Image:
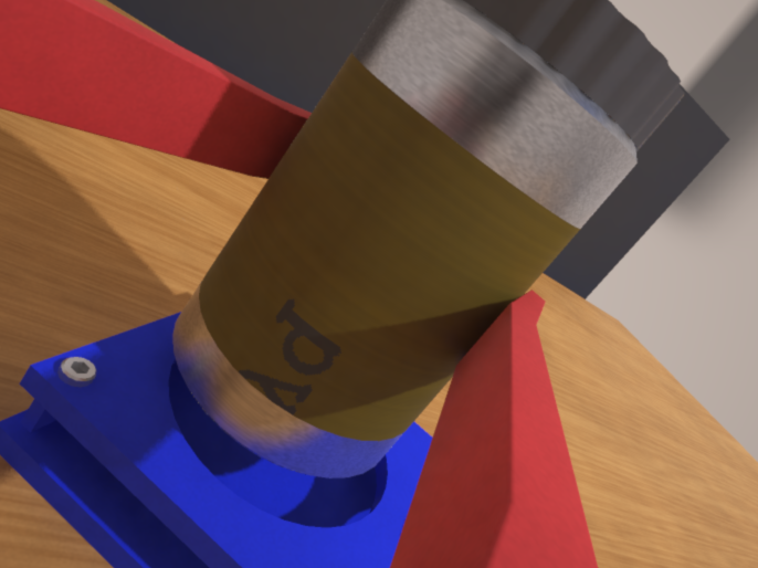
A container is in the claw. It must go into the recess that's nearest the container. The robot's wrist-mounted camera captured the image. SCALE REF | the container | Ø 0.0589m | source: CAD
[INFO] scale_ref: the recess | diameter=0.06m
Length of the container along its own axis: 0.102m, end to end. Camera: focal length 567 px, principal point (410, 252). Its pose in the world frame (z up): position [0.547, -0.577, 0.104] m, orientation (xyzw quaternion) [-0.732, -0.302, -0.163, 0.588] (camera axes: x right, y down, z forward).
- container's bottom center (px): (286, 380)
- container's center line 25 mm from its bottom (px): (343, 304)
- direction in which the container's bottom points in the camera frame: [-0.59, 0.76, 0.26]
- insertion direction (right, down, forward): [-0.59, 0.76, 0.26]
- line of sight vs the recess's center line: 55.4 degrees
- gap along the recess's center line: 7 mm
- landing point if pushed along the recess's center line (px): (271, 399)
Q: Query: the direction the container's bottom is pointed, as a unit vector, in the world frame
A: [0.00, 0.01, -1.00]
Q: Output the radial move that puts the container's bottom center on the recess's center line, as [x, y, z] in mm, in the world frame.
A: [5.7, -0.6, 0.0]
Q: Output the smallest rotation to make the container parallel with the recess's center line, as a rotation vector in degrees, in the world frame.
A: [-1, 0, 0]
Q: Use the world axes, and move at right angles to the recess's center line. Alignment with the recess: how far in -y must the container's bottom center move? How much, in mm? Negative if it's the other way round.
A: +1
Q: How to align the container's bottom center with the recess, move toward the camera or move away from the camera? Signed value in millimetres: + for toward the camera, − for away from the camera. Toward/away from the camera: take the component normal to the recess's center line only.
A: +1
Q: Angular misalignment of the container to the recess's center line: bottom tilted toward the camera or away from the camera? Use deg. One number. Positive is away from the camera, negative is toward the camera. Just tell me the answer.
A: +0.5
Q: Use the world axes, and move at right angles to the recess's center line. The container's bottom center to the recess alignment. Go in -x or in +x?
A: +x
